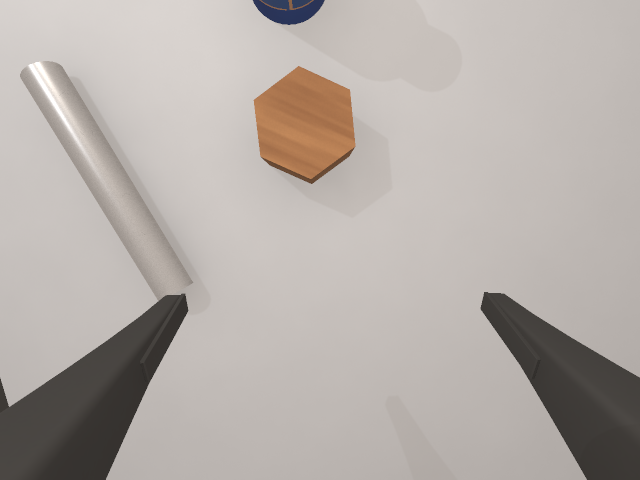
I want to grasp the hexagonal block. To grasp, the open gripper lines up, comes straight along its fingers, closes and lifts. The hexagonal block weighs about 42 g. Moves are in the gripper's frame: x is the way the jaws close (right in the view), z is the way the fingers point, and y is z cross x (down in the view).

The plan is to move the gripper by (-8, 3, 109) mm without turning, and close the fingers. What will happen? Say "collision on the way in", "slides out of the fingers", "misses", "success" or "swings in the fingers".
misses

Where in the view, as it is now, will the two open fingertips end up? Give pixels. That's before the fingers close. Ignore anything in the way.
(235, 195) and (385, 195)
